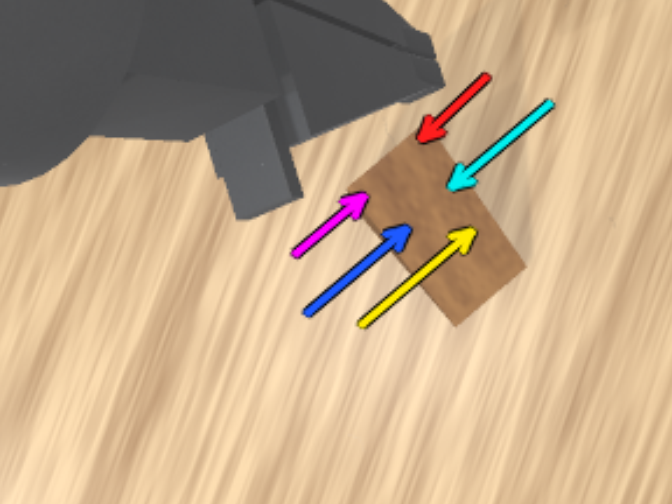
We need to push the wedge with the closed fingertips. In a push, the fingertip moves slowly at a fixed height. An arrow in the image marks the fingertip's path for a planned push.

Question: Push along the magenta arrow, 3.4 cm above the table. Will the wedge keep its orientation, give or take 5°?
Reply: No
